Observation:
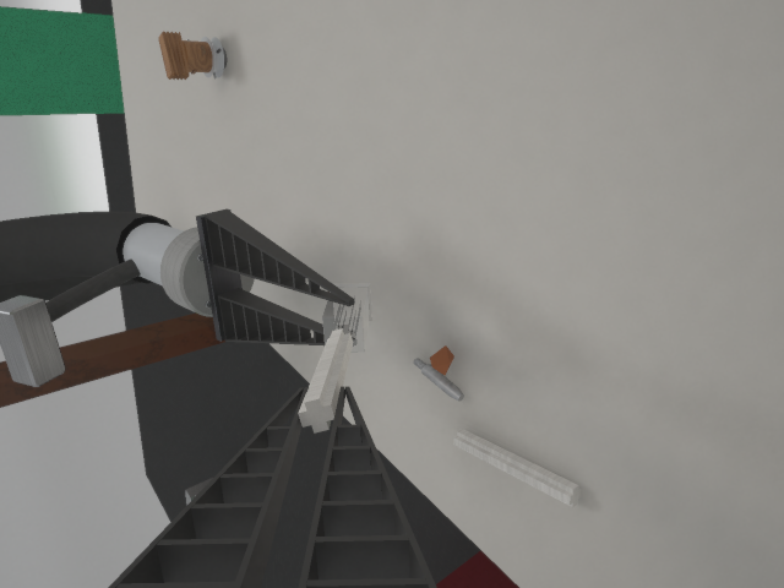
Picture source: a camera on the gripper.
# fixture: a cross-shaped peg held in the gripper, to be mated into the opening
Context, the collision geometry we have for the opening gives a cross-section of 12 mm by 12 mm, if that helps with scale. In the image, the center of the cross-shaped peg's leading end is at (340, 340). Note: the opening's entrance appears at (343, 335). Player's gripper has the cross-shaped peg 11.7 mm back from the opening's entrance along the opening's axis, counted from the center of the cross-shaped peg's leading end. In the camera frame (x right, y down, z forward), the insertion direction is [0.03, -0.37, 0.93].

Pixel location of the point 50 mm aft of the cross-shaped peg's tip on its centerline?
(329, 376)
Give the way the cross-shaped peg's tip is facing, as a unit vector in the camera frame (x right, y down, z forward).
[0.01, -0.20, 0.98]
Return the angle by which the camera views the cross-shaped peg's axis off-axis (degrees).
18 degrees
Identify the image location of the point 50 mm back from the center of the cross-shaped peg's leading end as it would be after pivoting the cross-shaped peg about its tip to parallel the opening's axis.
(327, 396)
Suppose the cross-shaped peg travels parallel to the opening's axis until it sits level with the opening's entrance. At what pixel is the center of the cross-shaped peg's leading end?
(343, 330)
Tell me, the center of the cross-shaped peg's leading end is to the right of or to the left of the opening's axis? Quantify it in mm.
Left, 0.9 mm
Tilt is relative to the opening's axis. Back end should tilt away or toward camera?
away
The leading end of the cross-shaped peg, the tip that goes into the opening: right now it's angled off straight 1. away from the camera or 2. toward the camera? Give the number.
1
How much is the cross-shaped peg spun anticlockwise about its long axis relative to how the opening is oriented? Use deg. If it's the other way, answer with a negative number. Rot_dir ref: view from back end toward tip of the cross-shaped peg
+13
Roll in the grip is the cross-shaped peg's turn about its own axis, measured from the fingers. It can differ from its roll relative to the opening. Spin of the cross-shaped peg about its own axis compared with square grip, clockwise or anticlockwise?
Anticlockwise
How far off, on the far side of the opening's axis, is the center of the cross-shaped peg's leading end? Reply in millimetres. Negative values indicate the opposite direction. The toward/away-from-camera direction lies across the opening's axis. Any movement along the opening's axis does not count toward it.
-2.8
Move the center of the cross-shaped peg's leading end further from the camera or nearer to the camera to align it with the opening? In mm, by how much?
Further, 2.8 mm
